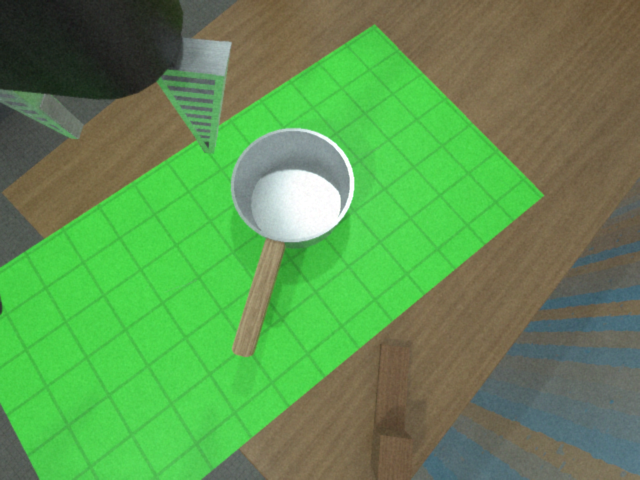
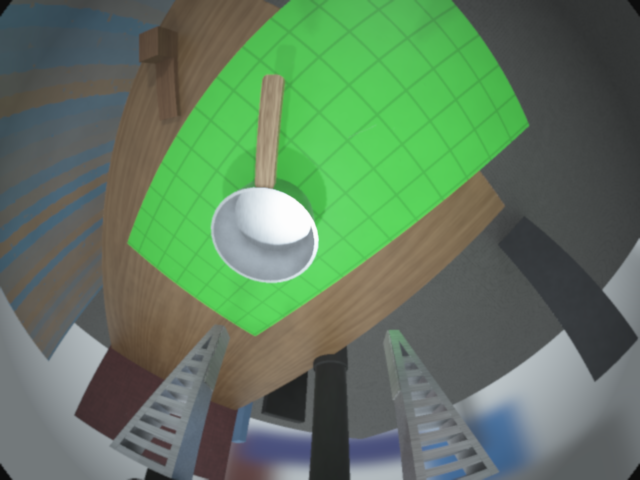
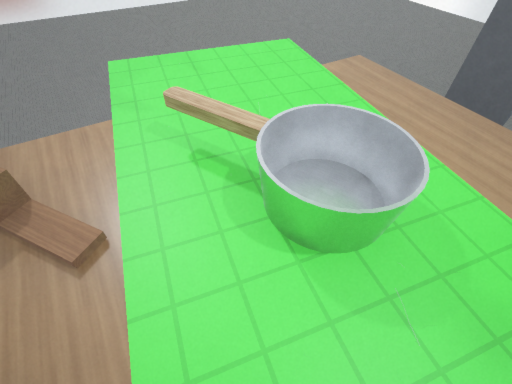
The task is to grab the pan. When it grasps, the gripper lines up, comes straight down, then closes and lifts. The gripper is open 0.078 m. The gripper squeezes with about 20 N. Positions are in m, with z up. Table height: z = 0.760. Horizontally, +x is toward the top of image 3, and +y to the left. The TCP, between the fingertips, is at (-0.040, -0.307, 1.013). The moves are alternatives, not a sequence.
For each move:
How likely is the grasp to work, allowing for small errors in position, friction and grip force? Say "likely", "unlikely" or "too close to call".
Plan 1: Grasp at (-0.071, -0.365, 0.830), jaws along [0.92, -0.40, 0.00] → unlikely
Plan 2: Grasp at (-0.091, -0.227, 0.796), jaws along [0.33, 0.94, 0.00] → unlikely
